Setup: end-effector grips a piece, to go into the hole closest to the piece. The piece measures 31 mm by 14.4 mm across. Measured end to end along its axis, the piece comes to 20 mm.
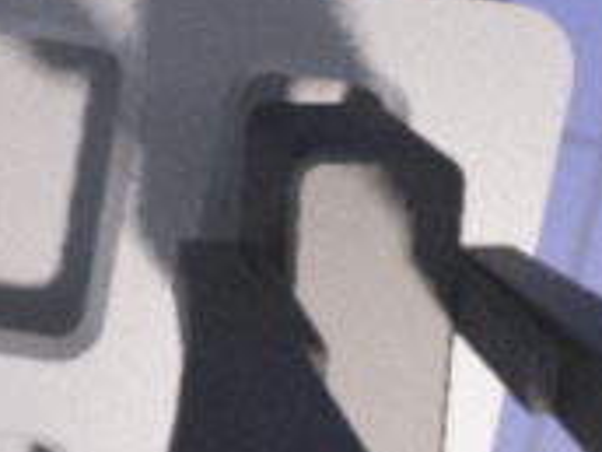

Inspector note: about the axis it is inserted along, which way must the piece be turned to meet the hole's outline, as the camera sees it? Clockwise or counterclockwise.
clockwise
